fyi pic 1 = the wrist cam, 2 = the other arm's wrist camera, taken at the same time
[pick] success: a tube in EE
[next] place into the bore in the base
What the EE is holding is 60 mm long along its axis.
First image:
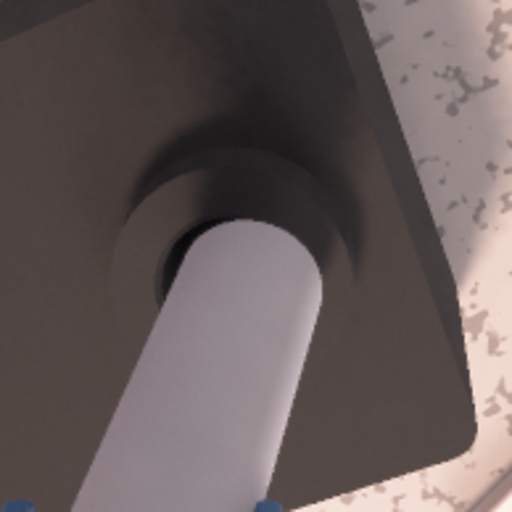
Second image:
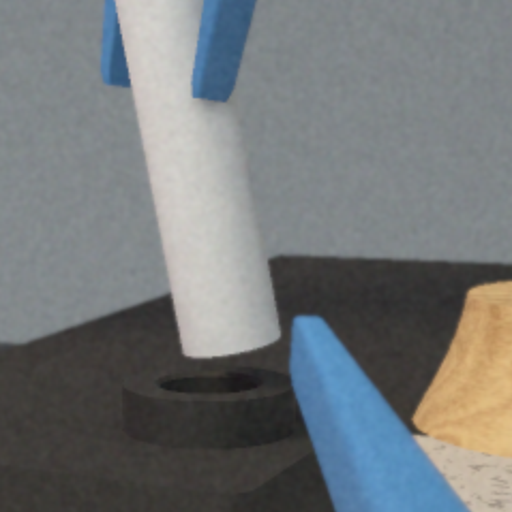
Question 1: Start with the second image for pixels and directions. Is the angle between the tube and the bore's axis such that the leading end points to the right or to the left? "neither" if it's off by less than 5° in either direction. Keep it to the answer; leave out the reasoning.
Right
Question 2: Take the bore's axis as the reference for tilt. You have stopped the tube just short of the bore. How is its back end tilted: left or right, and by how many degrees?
Left, 10°
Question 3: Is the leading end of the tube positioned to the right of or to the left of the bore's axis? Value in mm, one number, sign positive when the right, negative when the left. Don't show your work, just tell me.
3.4
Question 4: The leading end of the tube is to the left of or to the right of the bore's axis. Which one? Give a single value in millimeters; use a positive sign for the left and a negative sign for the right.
-3.4
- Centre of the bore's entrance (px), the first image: (230, 287)
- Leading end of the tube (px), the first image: (250, 286)
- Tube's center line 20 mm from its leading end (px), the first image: (210, 398)
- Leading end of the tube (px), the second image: (231, 343)
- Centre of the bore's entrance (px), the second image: (208, 382)
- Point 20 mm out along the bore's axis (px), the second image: (208, 244)
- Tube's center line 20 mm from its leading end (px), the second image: (206, 206)
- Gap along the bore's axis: 5.7 mm
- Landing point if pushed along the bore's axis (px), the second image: (231, 382)
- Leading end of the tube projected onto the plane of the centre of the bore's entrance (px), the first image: (254, 266)
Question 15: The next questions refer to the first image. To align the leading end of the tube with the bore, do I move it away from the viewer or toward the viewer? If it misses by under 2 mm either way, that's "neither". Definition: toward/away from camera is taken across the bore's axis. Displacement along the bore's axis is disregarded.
Away
